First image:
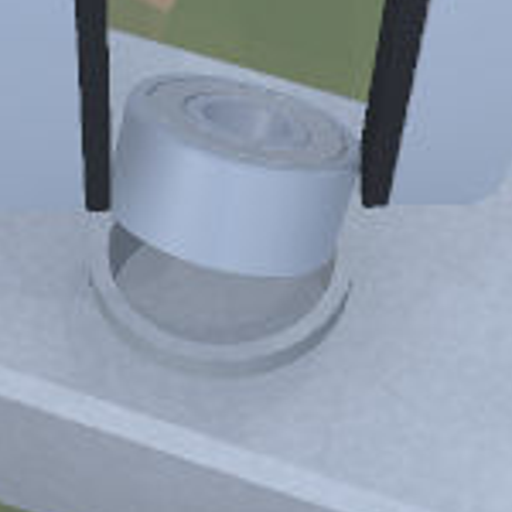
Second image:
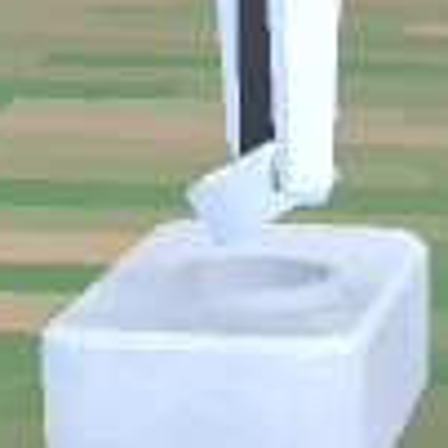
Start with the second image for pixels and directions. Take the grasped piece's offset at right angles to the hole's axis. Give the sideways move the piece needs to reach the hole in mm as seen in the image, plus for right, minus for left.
-2.9 mm
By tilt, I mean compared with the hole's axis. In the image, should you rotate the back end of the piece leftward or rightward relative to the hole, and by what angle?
Rightward, 30.0°
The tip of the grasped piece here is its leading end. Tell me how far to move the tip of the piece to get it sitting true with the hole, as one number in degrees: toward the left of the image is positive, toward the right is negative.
30.0°
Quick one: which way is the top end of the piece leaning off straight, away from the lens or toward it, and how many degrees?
Away from the lens, 8.6°
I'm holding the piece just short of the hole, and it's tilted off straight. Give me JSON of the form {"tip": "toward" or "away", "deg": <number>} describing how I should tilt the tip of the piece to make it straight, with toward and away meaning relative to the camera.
{"tip": "away", "deg": 8.6}
